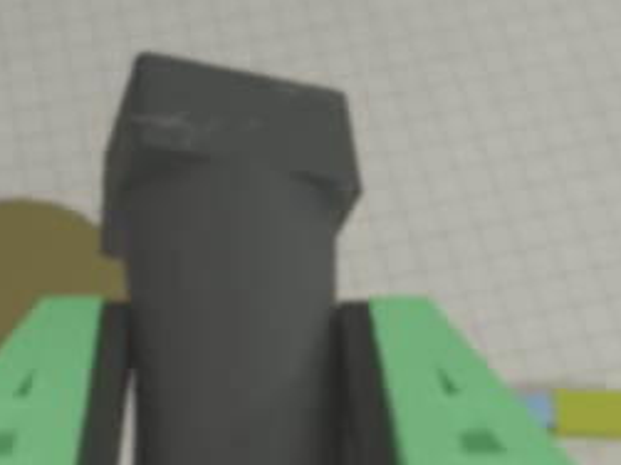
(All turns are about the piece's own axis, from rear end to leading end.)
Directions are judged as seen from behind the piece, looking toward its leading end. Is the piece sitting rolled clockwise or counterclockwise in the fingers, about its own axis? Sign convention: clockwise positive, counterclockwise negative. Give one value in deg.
18
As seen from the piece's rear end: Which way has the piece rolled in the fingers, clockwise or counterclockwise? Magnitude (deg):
clockwise, 18°
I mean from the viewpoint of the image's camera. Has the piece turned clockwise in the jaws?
yes
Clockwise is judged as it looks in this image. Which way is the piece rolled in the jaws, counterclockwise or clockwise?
clockwise
